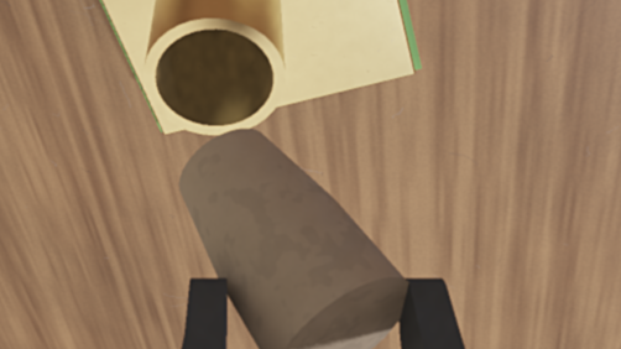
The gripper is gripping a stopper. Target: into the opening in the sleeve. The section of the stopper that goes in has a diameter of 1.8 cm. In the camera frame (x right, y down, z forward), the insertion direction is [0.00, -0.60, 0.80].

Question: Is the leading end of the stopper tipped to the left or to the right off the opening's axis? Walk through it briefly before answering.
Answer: Leading end at [224, 166]
20 mm back along its center line: [303, 275]
If it were straight, that would be at [220, 277]
The difference has a component of 84.1 px to the right
At about 8.3 px/mm, that's 84.1 / 8.3 = 10.1 mm
Its back end leans asin(10.1 / 20) = 30° that way, so its leading end points to the left
Answer: Left
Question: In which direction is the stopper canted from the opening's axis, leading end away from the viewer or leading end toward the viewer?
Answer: Toward
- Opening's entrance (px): [214, 79]
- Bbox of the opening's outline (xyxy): [155, 29, 273, 126]
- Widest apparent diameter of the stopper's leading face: 102 px
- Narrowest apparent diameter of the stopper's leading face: 57 px
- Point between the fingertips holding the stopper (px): [313, 290]
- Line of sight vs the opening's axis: 35 deg
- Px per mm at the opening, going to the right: 6.4
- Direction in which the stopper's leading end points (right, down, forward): [-0.50, -0.63, 0.60]
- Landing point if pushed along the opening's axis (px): [227, 78]
